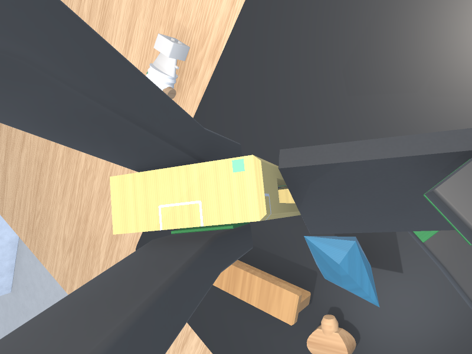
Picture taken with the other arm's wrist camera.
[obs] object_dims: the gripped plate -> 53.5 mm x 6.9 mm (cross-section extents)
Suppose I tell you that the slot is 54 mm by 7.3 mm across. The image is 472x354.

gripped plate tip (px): (296, 198)
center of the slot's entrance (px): (294, 193)
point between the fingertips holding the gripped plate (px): (432, 181)
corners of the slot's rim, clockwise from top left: (276, 178), (305, 186), (307, 203), (279, 202)
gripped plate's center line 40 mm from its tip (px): (418, 190)
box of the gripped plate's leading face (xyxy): [278, 149, 310, 234]
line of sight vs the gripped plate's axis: 78.8°
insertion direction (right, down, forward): [-0.94, 0.13, 0.32]
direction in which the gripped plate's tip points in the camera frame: [-0.93, 0.08, 0.35]
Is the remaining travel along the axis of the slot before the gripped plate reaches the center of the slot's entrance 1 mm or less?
yes
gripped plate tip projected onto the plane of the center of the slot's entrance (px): (296, 198)
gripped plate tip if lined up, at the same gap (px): (295, 193)
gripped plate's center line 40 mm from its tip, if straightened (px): (417, 185)
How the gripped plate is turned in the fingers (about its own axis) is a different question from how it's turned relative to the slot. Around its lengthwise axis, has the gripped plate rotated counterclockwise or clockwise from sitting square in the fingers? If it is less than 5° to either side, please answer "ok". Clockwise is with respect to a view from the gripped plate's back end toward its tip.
clockwise
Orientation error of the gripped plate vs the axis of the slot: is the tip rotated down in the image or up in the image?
up
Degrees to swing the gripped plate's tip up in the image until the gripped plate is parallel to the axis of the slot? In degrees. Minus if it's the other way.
-2.5
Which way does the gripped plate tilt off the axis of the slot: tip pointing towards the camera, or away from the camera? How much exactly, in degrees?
away, 1.4°
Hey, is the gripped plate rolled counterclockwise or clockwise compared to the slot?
clockwise
